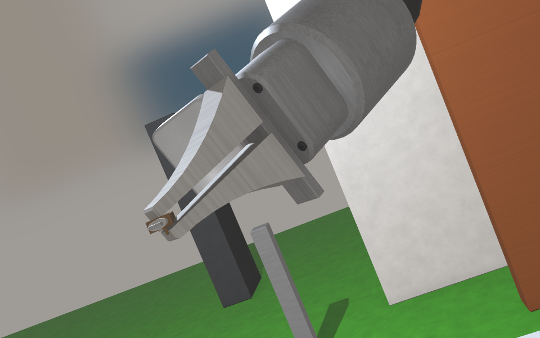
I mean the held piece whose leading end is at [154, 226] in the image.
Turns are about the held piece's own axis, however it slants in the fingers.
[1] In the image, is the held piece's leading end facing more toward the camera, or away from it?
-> toward
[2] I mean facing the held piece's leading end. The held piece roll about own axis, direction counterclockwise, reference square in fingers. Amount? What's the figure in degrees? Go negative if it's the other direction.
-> -16
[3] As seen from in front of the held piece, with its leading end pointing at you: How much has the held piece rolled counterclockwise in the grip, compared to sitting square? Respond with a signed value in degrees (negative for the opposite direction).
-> -16
